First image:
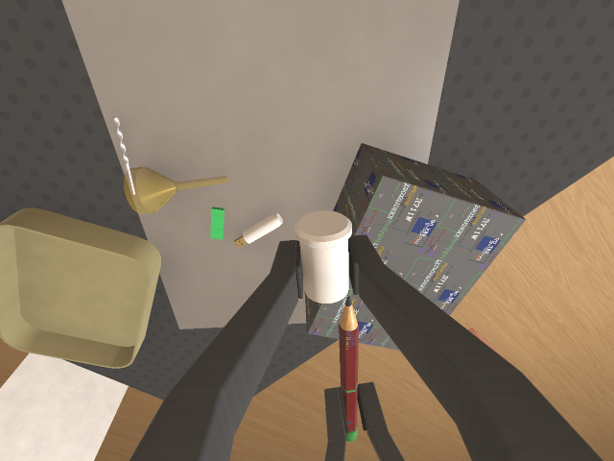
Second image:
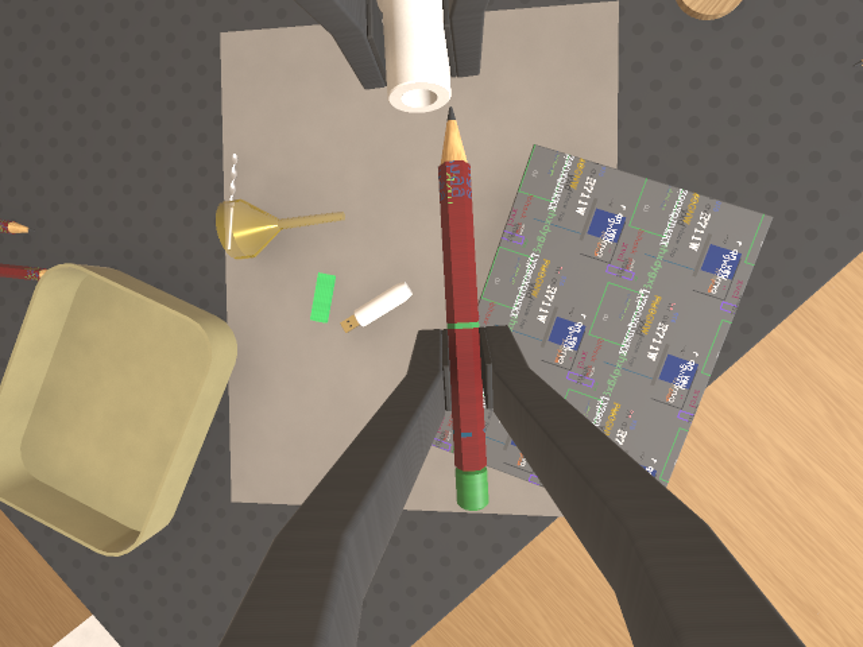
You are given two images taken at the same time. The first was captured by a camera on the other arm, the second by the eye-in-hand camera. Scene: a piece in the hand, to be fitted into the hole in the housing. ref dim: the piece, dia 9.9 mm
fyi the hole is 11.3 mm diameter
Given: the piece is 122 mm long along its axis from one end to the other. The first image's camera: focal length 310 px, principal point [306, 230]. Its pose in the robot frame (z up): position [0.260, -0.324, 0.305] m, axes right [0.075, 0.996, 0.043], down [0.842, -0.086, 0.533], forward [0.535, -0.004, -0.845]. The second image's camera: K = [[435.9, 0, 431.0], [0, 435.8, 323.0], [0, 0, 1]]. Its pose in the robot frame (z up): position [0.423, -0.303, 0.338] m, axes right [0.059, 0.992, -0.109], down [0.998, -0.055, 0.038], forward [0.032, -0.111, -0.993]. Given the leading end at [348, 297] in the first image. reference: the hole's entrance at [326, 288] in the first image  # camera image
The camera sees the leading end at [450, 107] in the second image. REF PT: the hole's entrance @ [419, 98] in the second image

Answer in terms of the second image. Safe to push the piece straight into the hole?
No. Shift the piece 9 mm left and 3 mm to the far side. Then push it straight in.
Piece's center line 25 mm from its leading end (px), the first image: [348, 334]
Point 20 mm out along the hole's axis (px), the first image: [328, 319]
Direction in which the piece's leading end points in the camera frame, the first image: [-0.08, -0.85, -0.52]
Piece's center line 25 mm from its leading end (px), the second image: [455, 189]
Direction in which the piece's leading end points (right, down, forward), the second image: [-0.06, -1.00, -0.02]
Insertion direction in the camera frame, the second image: [-0.06, -1.00, -0.02]
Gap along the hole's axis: 5 mm
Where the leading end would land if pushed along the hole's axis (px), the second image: [449, 92]
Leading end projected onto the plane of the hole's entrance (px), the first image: [348, 289]
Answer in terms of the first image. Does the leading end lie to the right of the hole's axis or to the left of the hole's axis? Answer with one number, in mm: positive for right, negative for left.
10
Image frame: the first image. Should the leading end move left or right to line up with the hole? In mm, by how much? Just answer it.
10 mm left
